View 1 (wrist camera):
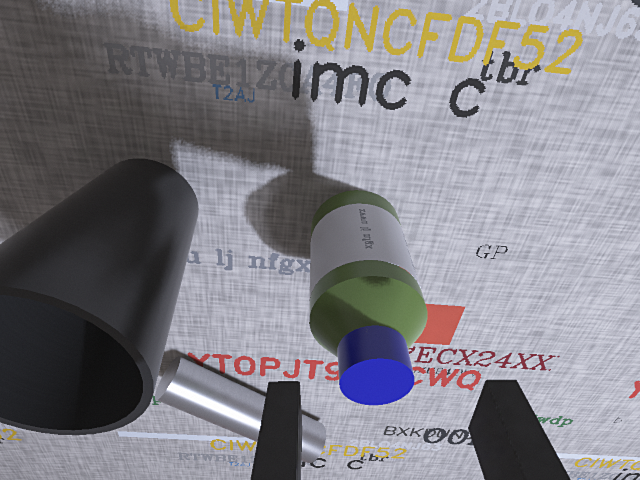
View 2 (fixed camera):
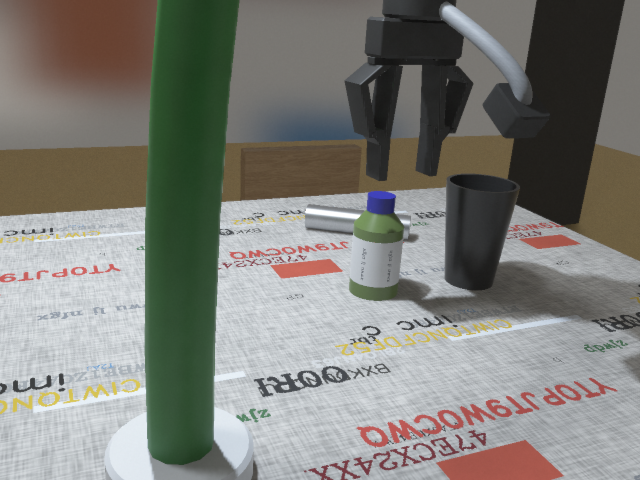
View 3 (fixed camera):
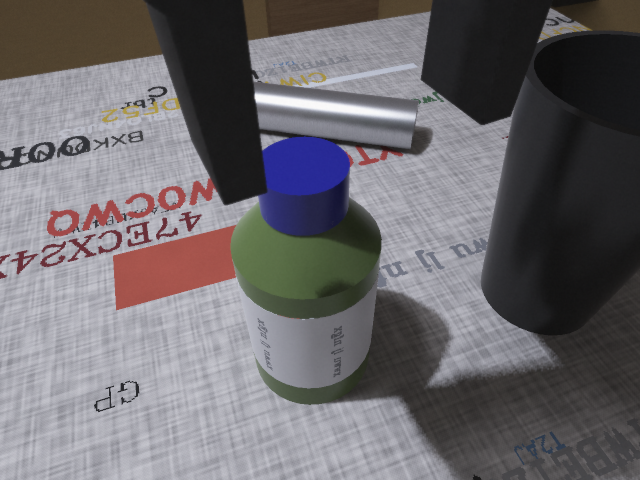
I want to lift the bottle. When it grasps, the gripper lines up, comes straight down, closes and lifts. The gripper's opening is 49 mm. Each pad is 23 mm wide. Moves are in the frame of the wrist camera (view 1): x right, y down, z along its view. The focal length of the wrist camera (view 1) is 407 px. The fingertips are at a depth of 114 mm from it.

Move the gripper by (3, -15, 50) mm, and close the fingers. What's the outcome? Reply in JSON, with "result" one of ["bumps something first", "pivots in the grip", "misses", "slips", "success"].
{"result": "success"}

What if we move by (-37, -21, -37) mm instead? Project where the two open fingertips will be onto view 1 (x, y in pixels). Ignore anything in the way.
(95, 378) and (353, 376)

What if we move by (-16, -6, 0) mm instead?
(243, 386) and (418, 384)
